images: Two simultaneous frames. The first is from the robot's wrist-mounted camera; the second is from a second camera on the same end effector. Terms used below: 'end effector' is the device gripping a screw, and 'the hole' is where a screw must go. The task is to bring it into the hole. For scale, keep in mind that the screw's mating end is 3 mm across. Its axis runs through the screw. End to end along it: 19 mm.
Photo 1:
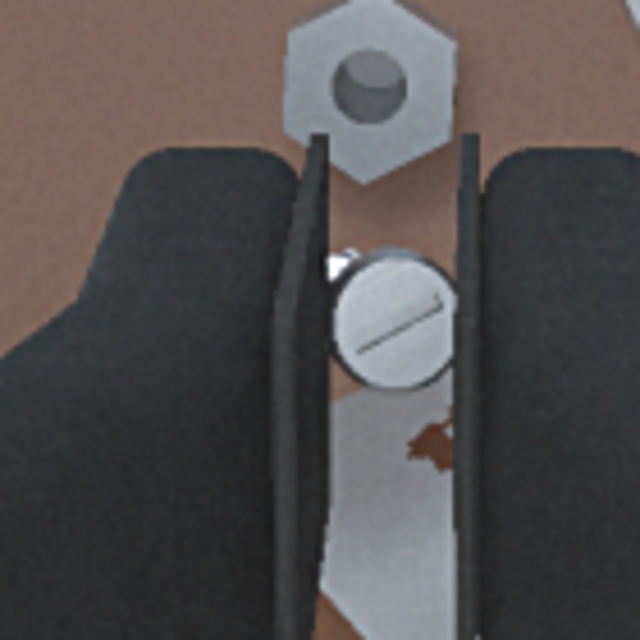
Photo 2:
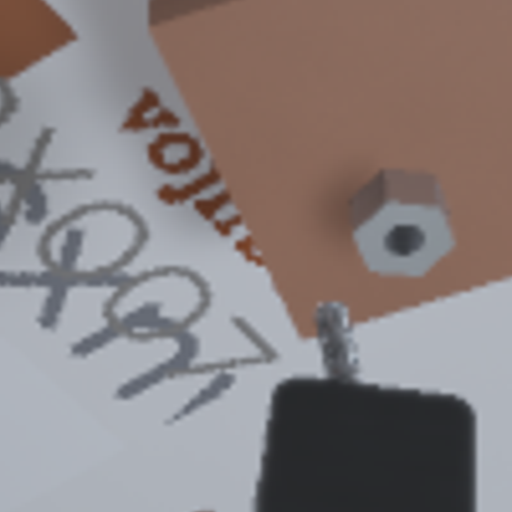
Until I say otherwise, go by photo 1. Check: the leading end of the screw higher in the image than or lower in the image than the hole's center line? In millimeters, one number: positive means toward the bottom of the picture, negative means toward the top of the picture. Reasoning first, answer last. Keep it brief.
Tip at (346, 283), hole at (369, 87)
Gap along the axis ≈ 10.4 mm
Pushed straight in, it lands at (356, 237)
Its miss has a component of 150.1 px toward the bottom of the picture
Scale that way ≈ 20.01 px/mm
Offset = 150.1 / 20.01 = 7.5 mm
Final answer: +7.5
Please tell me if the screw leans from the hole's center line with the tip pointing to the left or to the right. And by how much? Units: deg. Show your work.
Tip at (346, 283)
10 mm back along its center line: (370, 302)
If it were straight, that would be at (335, 334)
The difference has a component of 35.5 px to the right
At about 23.01 px/mm, that's 35.5 / 23.01 = 1.5 mm
Its tail end leans asin(1.5 / 10) = 9° that way, so its tip points to the left
Final answer: Left, 9 degrees
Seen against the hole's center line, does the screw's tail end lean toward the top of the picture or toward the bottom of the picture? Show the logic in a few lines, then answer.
Tip at (346, 283)
10 mm back along its center line: (370, 302)
If it were straight, that would be at (335, 334)
The difference has a component of 30.8 px toward the top of the picture
At about 23.01 px/mm, that's 30.8 / 23.01 = 1.3 mm
Its tail end leans asin(1.3 / 10) = 7° that way, so its tip points toward the bottom of the picture
Final answer: Up
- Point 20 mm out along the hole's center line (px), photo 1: (350, 159)
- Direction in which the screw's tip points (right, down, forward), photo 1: [-0.15, 0.10, 0.98]
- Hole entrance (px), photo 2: (404, 240)
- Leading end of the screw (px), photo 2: (330, 311)
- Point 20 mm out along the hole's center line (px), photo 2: (425, 404)
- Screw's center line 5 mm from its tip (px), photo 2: (340, 360)
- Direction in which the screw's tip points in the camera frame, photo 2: [-0.21, -0.63, 0.74]
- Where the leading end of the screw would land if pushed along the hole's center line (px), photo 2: (324, 230)
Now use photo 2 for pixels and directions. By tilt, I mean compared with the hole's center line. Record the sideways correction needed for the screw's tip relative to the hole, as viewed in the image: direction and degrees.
Right, 6°
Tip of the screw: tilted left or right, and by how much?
Left by 6°
